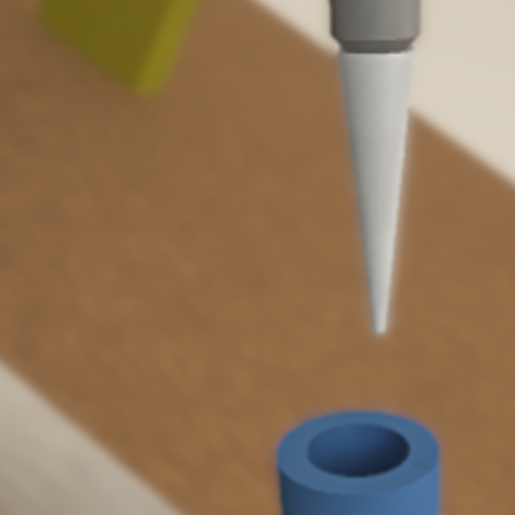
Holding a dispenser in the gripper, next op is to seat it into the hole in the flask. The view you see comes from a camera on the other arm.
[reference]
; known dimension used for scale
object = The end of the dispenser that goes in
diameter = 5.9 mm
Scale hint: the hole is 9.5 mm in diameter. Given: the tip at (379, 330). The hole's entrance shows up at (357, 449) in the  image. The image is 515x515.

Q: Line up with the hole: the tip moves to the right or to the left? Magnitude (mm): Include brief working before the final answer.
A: Tip at (379, 330), hole at (357, 449)
Gap along the axis ≈ 11.7 mm
Pushed straight in, it lands at (381, 449)
Its miss has a component of 23.5 px to the right
Scale that way ≈ 10.99 px/mm
Offset = 23.5 / 10.99 = 2.1 mm
Answer: 2.1 mm left
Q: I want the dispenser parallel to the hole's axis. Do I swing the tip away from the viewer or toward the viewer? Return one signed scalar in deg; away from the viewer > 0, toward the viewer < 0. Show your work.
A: If it were straight, the dispenser would be seen about 66° from end-on
It's seen about 66° from end-on
Its back end leans 66 - 66 = 0°
Answer: 0
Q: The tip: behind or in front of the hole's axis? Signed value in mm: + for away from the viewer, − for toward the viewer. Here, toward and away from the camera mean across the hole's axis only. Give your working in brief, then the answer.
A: Tip at (379, 330), hole at (357, 449)
Gap along the axis ≈ 11.7 mm
Pushed straight in, it lands at (381, 449)
Its miss has a component of 0.5 px toward the viewer
Scale that way ≈ 5.67 px/mm
Offset = 0.5 / 5.67 = 0.1 mm
Answer: -0.1
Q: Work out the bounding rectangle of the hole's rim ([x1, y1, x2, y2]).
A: [306, 423, 409, 477]
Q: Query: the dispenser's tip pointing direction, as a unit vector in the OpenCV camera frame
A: [0.02, 0.87, 0.48]
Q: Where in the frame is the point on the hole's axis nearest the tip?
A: (354, 331)
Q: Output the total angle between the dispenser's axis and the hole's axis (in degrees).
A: 0
